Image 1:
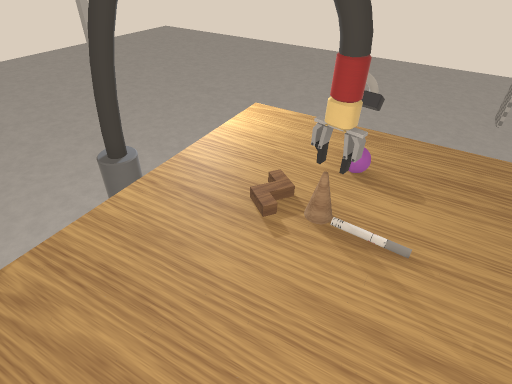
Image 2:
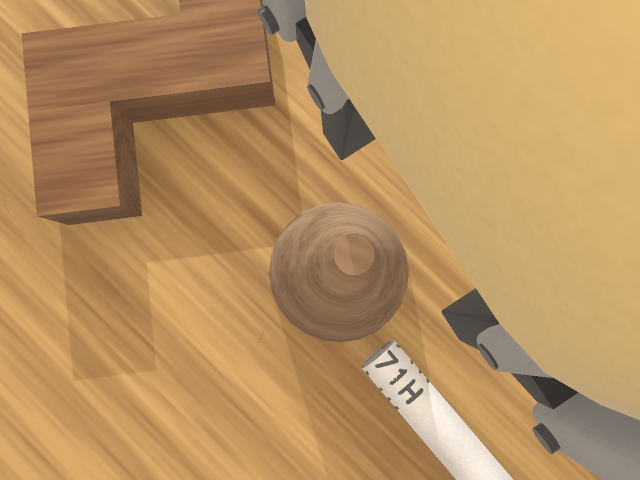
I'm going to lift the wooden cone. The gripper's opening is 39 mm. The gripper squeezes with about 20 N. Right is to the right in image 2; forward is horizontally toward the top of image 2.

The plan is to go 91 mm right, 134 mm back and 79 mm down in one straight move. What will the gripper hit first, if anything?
Nothing
